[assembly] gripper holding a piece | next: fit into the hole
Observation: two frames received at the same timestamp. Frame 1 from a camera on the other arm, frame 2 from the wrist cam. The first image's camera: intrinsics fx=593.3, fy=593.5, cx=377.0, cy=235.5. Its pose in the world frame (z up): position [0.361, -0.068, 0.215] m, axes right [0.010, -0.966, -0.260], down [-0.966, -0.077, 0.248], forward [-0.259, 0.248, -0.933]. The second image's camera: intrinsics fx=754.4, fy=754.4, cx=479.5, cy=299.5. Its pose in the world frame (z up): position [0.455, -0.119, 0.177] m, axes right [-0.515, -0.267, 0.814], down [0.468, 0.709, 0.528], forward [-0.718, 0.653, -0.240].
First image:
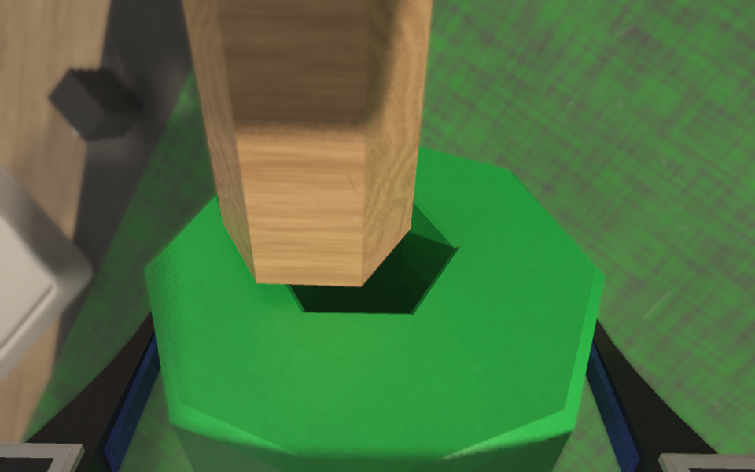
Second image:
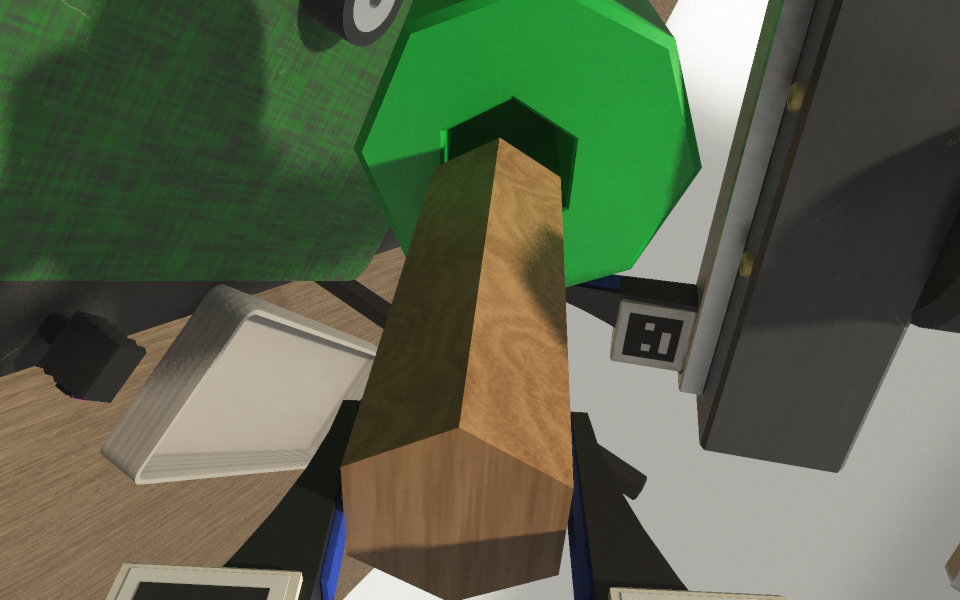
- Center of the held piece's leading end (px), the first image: [316, 225]
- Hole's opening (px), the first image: [360, 244]
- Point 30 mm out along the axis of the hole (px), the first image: [359, 58]
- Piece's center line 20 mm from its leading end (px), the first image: [311, 105]
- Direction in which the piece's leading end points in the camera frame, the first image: [-0.04, 0.74, 0.67]
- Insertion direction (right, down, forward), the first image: [-0.01, 0.71, 0.70]
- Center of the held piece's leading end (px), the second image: [494, 205]
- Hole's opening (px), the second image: [506, 170]
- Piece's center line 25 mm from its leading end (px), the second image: [486, 271]
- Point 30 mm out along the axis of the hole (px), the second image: [508, 250]
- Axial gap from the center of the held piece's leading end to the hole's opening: 2 mm
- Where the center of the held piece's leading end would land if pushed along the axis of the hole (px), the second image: [494, 201]
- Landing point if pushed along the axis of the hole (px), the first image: [317, 234]

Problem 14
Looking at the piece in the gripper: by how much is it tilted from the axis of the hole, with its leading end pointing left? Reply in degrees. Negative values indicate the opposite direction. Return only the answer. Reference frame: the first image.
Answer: +1

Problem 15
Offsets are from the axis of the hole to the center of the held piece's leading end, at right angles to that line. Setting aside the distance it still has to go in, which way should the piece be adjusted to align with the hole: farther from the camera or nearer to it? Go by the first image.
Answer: Nearer

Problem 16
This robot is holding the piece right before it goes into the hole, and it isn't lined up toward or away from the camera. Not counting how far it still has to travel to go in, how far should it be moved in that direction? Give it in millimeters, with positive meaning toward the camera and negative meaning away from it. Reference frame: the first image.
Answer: +2 mm

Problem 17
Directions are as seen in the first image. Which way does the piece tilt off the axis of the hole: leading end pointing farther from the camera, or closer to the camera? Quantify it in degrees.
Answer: 3° closer

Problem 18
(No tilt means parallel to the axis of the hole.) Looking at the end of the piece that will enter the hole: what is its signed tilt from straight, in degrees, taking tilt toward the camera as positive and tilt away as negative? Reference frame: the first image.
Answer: 3°
